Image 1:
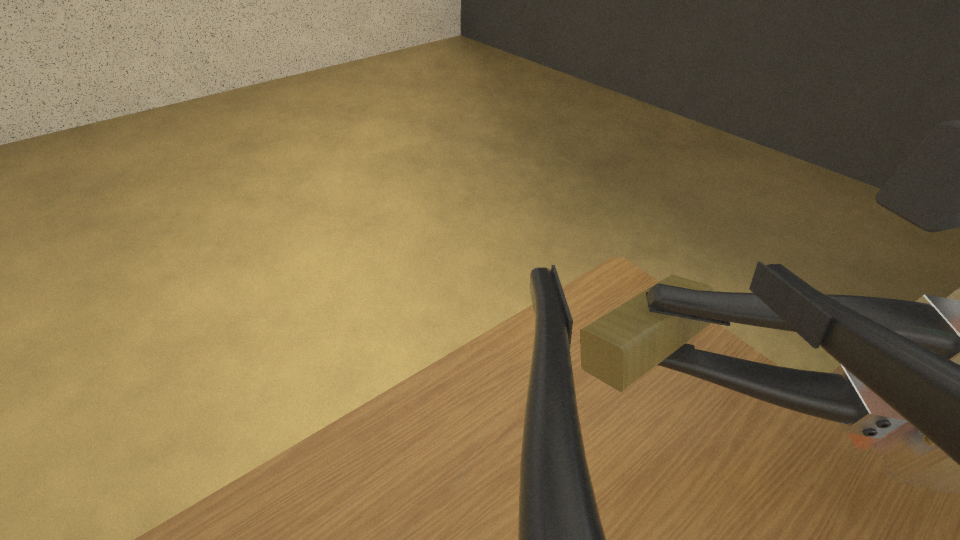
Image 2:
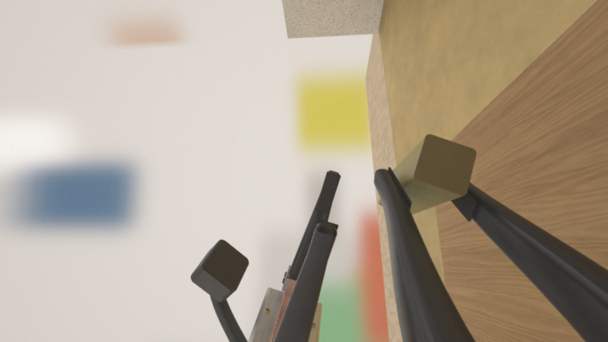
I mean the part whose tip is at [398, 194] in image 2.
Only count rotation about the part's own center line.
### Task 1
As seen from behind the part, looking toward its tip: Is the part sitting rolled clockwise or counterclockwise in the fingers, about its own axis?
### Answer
clockwise
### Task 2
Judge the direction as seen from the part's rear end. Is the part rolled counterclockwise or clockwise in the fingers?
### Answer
clockwise
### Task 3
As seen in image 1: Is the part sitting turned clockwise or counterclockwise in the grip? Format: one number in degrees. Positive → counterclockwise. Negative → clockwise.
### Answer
23
